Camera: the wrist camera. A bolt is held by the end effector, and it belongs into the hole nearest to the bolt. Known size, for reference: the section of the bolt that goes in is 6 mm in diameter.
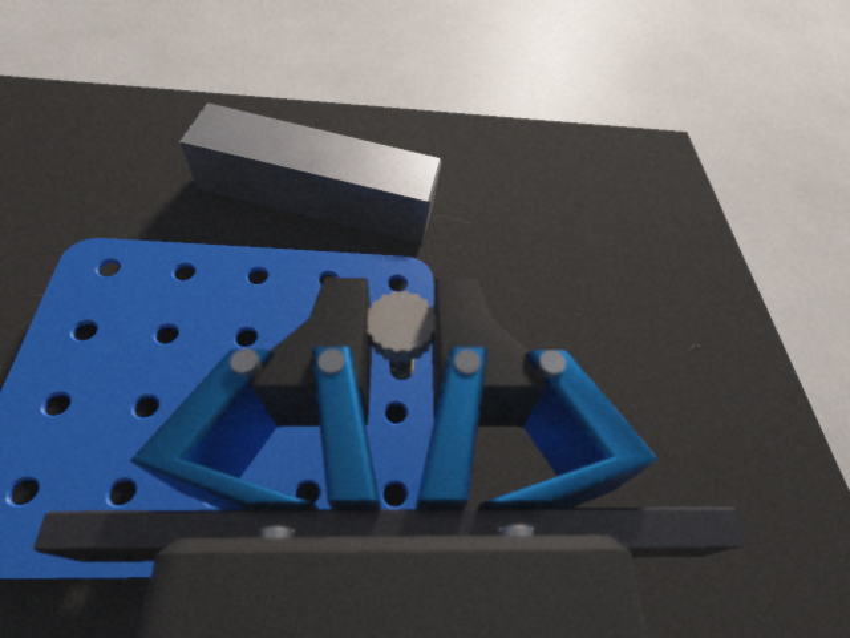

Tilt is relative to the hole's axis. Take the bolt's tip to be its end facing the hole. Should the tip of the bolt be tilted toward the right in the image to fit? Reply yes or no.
no
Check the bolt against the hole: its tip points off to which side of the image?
Right
